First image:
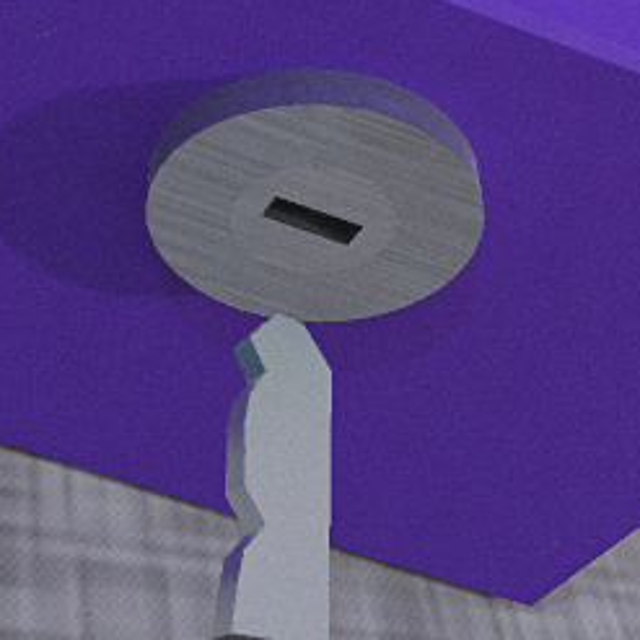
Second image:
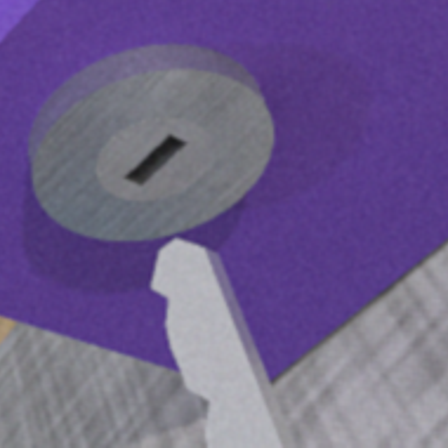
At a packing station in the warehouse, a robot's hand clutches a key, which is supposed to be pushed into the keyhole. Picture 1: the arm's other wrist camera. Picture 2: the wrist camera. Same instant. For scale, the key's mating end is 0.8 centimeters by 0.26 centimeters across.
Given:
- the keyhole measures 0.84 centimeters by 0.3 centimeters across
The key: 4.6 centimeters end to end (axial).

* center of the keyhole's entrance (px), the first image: [312, 220]
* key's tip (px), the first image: [281, 324]
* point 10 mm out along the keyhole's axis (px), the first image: [316, 320]
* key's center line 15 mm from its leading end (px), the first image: [274, 512]
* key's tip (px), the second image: [174, 247]
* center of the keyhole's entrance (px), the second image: [155, 160]
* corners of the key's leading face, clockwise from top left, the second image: [159, 250], [175, 238], [189, 244], [173, 256]
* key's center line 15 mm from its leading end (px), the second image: [222, 378]
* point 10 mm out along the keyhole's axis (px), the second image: [175, 231]
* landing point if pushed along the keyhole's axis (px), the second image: [155, 176]
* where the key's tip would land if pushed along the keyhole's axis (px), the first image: [279, 225]
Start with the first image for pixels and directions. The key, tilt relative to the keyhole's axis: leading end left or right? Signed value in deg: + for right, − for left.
3
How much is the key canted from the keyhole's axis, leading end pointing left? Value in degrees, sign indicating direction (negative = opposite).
-3
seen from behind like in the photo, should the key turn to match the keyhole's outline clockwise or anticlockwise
anticlockwise
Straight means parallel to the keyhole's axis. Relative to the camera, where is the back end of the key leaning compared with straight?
Away from the camera
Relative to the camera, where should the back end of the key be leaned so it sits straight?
Toward the camera
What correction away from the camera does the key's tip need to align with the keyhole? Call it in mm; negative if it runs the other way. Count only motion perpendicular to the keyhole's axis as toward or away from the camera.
-0.7
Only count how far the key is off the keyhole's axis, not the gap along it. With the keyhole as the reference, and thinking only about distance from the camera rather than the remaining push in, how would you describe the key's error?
Further from the camera than the target
